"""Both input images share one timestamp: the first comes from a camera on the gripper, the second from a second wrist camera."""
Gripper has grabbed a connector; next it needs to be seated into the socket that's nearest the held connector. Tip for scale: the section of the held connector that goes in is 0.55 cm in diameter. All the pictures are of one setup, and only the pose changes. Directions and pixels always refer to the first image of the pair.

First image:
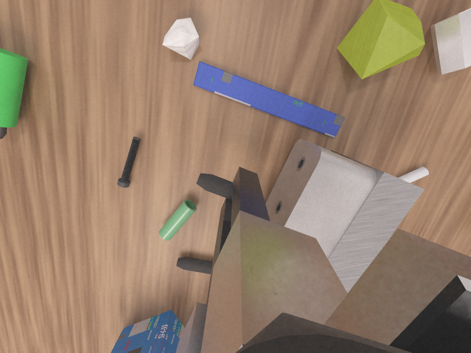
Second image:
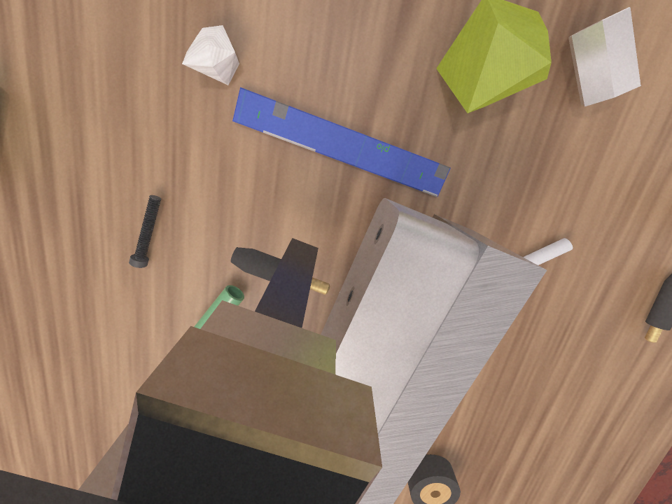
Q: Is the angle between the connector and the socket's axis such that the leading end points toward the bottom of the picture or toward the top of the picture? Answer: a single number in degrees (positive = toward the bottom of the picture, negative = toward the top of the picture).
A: 0
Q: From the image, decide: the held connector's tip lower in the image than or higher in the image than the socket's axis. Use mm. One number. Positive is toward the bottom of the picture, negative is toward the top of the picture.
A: 0.8
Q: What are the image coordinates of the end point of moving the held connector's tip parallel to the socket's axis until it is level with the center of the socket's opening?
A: (277, 208)
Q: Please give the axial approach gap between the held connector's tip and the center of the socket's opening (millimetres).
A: 10.5

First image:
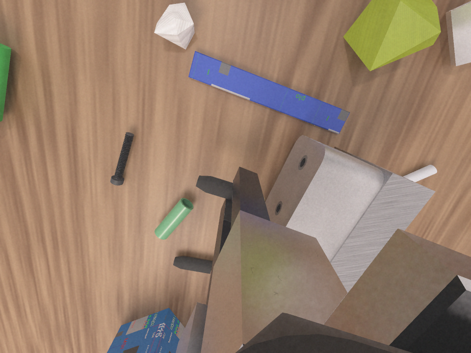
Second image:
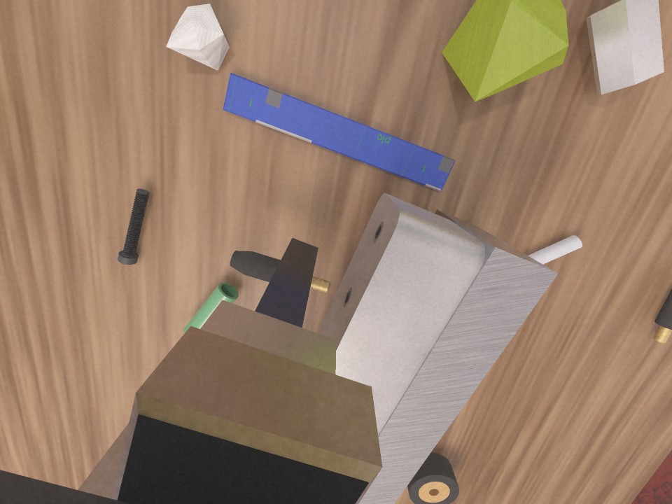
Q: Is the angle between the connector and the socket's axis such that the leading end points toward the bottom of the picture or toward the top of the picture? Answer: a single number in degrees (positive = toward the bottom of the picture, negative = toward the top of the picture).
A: -4
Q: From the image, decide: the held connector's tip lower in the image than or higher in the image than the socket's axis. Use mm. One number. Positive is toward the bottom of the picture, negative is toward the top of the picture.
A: -0.8
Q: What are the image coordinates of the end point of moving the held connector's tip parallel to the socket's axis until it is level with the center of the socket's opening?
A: (275, 205)
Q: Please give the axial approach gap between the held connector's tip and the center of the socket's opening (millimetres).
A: 8.1

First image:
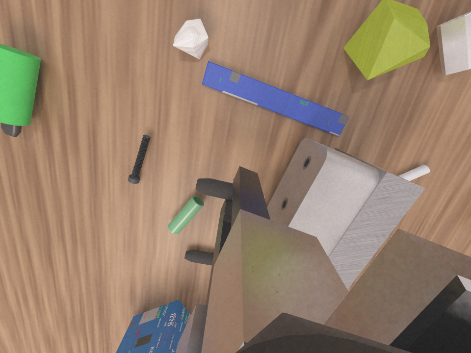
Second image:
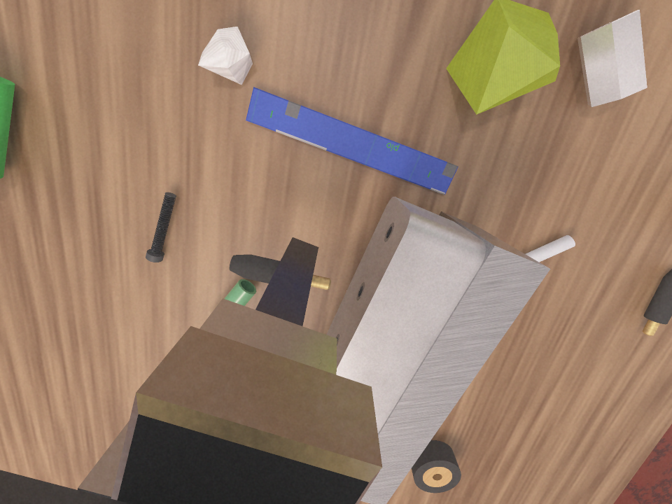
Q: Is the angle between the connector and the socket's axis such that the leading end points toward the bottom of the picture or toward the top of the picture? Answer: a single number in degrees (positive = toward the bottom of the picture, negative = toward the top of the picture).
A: -8
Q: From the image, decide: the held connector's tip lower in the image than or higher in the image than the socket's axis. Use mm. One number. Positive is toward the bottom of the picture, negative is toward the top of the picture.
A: 1.7
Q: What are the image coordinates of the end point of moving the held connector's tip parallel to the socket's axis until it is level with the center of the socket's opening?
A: (286, 207)
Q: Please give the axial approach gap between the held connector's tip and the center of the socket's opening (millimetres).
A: 15.9

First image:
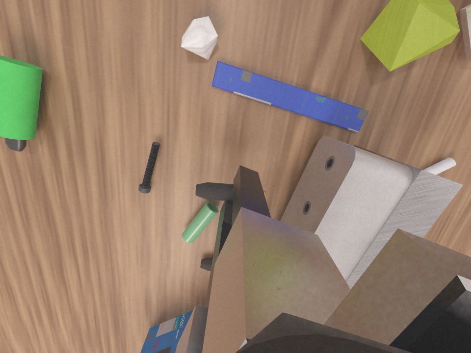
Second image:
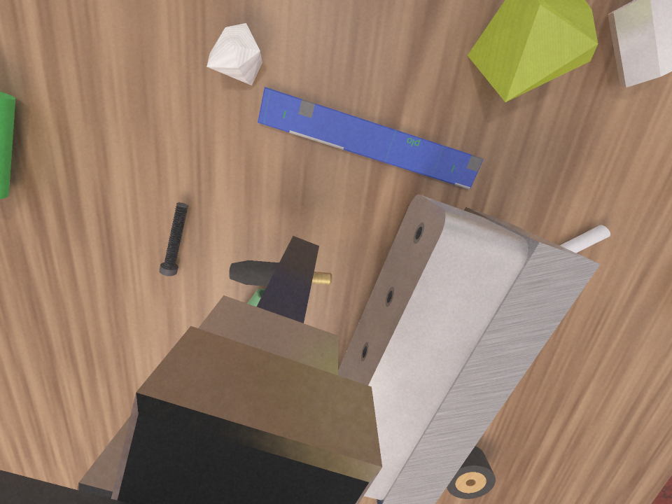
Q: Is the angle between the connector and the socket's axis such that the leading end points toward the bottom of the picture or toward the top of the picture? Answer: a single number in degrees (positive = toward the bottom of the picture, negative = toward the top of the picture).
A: -13
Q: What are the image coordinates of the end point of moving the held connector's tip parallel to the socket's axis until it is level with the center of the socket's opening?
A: (304, 207)
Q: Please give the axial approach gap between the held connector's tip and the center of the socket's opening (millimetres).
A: 27.5

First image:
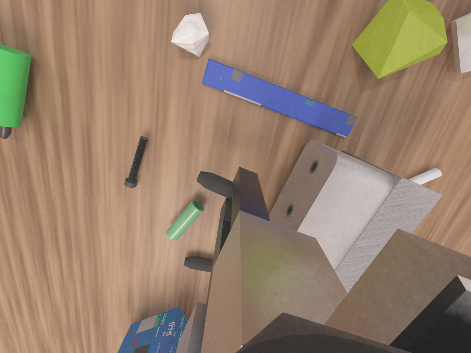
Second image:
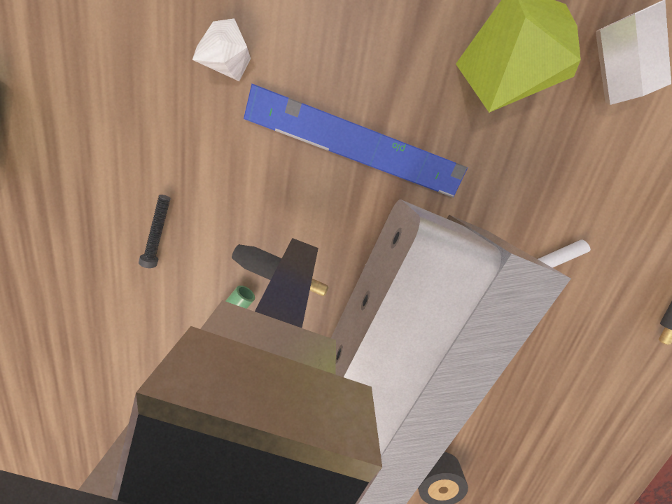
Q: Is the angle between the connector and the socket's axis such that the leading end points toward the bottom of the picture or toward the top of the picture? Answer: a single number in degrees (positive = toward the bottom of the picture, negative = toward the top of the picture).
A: 3
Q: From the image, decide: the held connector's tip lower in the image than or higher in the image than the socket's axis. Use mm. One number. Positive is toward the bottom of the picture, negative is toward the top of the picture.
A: 2.4
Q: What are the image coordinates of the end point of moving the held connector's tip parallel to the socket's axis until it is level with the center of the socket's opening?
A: (287, 213)
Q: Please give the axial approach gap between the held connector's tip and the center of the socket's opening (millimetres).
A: 17.7
